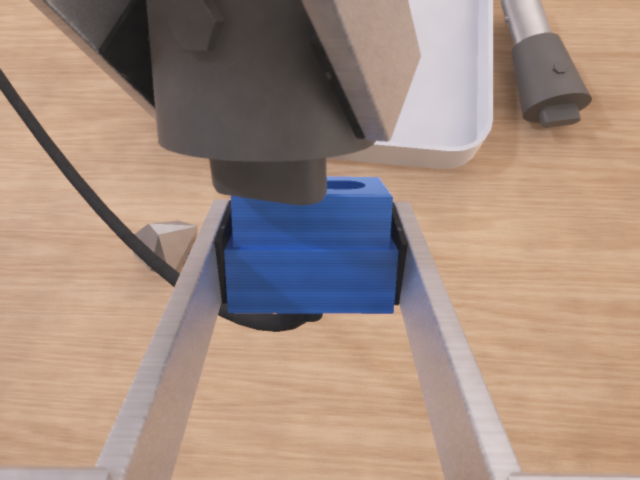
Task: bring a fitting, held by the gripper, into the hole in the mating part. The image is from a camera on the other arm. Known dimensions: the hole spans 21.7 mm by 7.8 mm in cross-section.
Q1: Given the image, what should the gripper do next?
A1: Swing the fitting's back end 3° to the right and 5° away from the viewer, pivoting on its tip. Roll it 26° anticlockwise, as seen from its back end. Shift the fitting 7.9 mm to the right and 14.0 mm away from the viewer. Then slide it straight in.

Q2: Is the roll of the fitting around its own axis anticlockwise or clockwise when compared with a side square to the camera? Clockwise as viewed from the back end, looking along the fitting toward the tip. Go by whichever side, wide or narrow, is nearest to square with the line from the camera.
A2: Clockwise

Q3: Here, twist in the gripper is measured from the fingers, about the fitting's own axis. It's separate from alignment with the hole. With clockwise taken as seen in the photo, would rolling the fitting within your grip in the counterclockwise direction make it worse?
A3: Yes

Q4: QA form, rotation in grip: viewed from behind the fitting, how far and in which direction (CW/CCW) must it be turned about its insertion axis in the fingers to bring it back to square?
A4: 5° CW
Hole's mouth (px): (311, 184)
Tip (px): (268, 192)
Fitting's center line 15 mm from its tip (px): (260, 101)
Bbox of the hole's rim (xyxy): [257, 180, 365, 189]
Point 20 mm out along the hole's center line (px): (312, 78)
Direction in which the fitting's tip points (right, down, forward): [0.04, 0.91, 0.42]
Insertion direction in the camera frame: [-0.01, 0.94, 0.33]
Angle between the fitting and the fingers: 42°
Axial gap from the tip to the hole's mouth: 1.8 mm
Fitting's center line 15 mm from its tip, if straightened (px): (265, 100)
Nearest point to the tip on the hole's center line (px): (311, 175)
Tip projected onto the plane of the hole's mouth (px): (268, 203)
